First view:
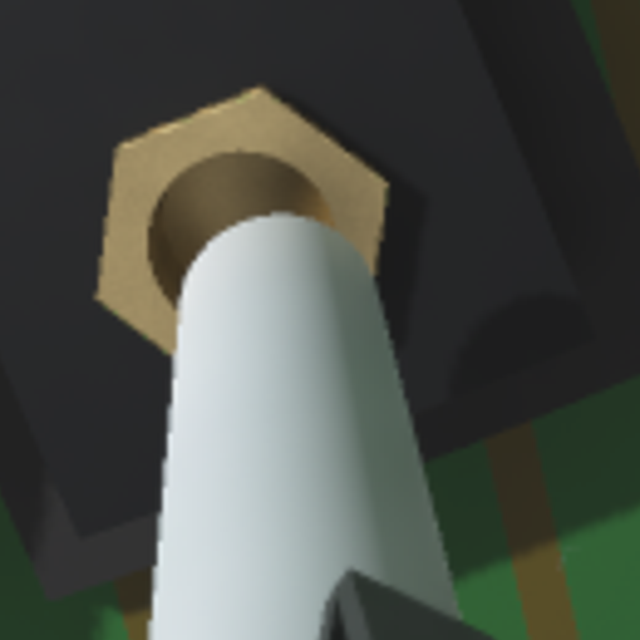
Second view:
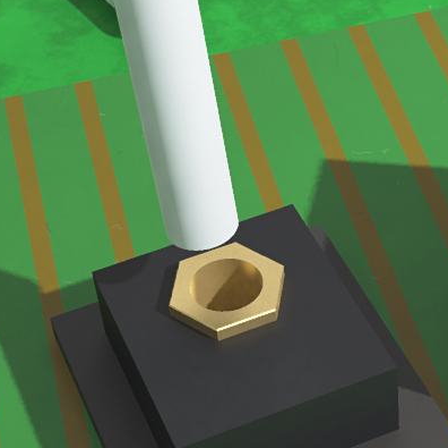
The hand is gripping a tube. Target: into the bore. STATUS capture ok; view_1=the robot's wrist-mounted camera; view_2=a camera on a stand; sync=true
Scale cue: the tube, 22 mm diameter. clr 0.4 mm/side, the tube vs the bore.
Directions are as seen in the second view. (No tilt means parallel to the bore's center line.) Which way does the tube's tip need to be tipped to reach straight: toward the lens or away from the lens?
Away from the lens, by 3.6°.
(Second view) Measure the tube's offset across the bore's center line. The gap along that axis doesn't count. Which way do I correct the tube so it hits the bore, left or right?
right
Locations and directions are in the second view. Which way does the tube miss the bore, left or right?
left
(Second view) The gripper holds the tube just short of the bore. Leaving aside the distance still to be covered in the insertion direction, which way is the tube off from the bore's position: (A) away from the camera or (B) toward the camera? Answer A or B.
A
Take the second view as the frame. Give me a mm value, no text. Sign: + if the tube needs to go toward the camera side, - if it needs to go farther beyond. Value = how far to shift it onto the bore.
4.0
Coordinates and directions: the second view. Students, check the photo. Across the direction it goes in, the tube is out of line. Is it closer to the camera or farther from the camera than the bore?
Farther
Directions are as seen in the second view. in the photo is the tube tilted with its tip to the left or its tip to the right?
right
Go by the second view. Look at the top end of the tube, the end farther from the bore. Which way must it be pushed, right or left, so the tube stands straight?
Right
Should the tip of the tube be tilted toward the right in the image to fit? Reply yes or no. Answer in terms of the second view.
no
